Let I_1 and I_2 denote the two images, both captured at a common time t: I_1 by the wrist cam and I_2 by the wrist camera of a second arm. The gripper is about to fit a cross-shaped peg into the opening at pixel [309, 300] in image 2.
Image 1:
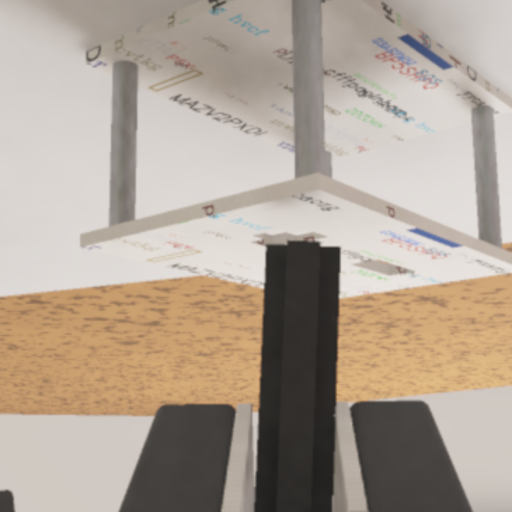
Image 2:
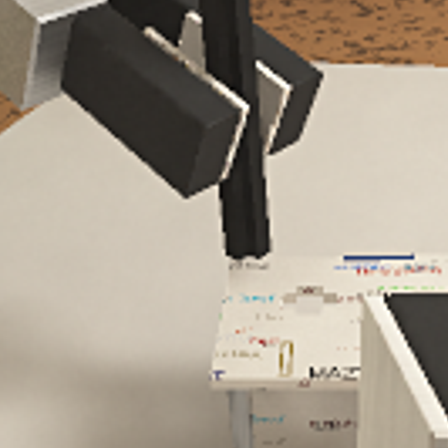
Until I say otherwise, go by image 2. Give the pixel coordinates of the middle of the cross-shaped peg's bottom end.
(247, 248)
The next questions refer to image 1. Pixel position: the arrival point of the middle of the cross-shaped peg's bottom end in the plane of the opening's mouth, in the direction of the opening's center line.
(302, 206)
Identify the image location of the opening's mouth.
(288, 239)
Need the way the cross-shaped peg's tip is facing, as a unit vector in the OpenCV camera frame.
[0.04, -0.99, 0.15]
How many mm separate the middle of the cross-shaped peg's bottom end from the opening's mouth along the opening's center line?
6.9 mm
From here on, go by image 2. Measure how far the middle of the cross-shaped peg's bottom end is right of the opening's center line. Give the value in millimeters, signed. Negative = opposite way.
-14.4
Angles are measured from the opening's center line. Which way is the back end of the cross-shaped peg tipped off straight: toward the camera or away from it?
The back end is tipped toward the camera.
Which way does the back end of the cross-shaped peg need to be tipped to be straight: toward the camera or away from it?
The back end needs to be tipped away from the camera.
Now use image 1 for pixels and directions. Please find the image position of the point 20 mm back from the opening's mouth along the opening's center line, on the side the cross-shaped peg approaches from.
(290, 347)
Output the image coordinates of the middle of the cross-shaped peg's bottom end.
(303, 248)
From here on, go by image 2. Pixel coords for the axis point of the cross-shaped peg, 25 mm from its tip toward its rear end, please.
(239, 163)
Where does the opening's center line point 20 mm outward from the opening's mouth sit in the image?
(304, 228)
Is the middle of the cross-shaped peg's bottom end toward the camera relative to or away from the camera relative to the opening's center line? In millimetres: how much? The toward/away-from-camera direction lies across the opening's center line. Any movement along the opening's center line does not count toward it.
16.3 mm away
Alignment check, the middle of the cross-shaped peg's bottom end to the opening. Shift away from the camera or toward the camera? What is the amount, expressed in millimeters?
16.3 mm toward
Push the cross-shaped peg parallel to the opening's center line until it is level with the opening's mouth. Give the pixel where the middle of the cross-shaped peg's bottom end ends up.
(249, 271)
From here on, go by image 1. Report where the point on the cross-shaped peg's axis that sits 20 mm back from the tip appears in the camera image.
(298, 374)
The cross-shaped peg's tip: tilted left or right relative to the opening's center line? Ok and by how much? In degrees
3 degrees right
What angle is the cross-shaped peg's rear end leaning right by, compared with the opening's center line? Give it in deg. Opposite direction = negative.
-3
